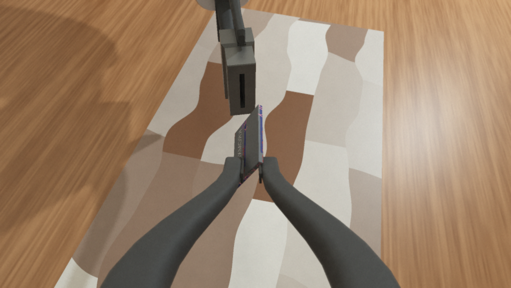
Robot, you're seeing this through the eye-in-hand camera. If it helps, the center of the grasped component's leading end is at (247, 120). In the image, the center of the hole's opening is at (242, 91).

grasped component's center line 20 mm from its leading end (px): (247, 153)
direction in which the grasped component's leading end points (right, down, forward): [0.00, -0.79, 0.61]
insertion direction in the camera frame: [-0.15, -0.78, 0.60]
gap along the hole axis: 21.9 mm
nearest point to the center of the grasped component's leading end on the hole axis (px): (248, 123)
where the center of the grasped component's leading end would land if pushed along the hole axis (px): (242, 88)

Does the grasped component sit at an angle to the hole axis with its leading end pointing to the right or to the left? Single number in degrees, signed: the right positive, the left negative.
8

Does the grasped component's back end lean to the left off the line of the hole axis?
yes

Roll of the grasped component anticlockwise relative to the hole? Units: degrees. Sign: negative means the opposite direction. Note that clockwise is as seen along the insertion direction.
-28

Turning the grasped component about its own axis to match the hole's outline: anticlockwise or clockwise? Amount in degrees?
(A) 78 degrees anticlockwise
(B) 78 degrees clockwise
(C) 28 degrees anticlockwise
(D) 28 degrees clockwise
C

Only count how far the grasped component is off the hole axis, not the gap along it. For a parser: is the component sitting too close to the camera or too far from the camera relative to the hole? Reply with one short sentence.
It is too close to the camera.

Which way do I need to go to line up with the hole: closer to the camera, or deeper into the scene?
Deeper into the scene.

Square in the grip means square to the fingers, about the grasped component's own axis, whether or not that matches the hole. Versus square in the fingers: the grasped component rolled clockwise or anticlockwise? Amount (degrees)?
28 degrees clockwise
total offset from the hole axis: 2.3 mm
